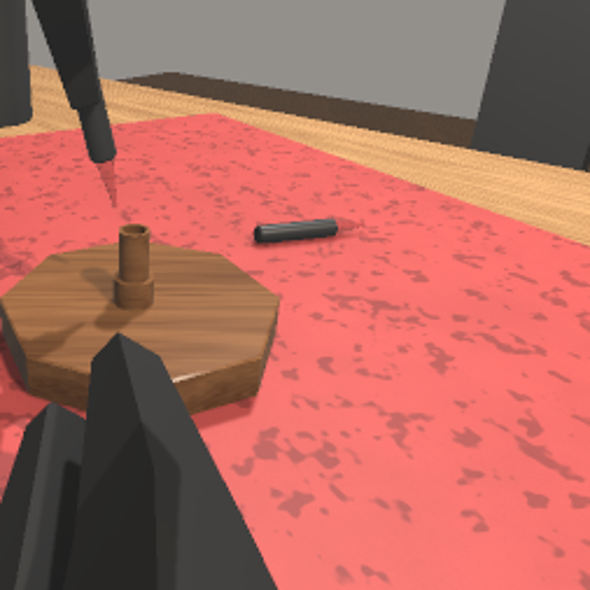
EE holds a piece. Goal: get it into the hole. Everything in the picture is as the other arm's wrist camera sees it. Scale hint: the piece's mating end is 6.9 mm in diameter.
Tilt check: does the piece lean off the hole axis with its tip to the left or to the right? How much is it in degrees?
right, 13 degrees
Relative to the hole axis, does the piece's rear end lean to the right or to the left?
left
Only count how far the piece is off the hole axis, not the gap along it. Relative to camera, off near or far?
Far
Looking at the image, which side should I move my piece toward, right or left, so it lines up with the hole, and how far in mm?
Right, 6.9 mm
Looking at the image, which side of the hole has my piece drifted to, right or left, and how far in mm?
Left, 6.9 mm
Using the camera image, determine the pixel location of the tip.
[115, 205]
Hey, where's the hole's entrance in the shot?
[134, 229]
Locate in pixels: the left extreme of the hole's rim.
[122, 229]
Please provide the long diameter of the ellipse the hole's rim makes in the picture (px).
24 px
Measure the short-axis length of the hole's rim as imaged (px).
10 px
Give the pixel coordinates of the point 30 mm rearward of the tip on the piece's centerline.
[96, 128]
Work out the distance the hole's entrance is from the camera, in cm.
22.1 cm
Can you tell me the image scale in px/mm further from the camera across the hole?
1.1
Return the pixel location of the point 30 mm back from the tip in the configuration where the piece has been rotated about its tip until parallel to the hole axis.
[115, 125]
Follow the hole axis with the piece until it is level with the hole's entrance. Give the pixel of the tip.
[115, 226]
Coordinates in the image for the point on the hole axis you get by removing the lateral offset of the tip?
[134, 209]
